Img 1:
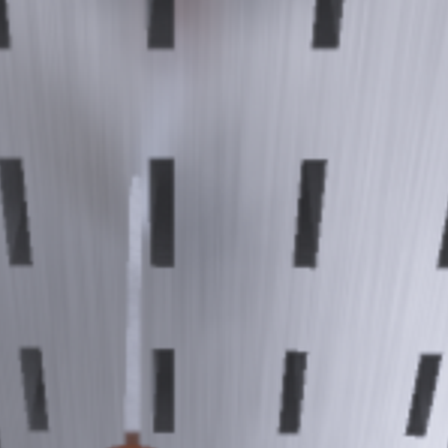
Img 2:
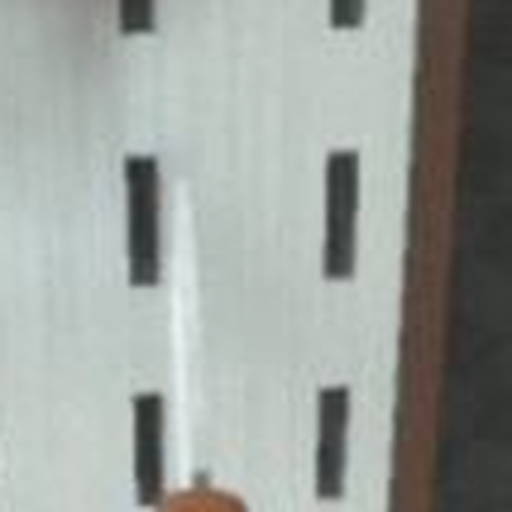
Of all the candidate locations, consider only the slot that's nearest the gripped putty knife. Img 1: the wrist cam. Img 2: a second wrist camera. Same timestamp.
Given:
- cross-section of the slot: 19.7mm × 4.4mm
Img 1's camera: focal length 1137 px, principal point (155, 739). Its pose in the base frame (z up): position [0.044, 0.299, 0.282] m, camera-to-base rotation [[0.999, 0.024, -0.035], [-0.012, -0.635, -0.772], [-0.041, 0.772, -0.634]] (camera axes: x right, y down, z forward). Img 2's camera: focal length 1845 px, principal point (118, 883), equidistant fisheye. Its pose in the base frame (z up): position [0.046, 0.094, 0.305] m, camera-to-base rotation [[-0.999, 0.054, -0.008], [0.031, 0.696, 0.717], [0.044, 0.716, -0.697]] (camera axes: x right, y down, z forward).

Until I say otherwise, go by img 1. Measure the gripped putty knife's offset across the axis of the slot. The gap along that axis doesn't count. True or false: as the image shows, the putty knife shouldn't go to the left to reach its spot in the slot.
True
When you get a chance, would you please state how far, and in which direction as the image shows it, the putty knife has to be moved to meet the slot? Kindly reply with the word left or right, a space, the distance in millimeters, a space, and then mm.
right 4 mm
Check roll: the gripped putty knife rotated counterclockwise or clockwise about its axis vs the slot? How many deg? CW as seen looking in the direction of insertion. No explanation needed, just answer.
clockwise, 1.8°
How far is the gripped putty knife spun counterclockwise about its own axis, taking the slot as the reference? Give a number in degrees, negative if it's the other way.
-1.8
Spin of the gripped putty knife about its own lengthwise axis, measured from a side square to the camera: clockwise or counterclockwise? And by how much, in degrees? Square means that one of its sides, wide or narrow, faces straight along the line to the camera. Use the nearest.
counterclockwise, 0.5°
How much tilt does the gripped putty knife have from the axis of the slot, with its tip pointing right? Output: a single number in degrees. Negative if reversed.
-2.6
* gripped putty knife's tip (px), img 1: (135, 222)
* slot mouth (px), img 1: (161, 214)
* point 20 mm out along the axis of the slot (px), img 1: (157, 271)
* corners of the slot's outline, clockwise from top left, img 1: (148, 158), (174, 158), (173, 267), (150, 266)
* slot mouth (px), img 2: (143, 222)
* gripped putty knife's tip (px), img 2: (179, 232)
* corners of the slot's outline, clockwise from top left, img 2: (124, 156), (158, 154), (161, 285), (129, 287)
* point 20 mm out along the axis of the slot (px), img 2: (152, 289)
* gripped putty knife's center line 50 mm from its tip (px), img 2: (191, 424)
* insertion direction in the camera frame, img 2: [-0.04, -0.72, 0.70]
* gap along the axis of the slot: 3 mm
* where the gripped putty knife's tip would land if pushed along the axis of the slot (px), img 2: (177, 221)
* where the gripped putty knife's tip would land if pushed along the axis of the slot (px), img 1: (136, 213)
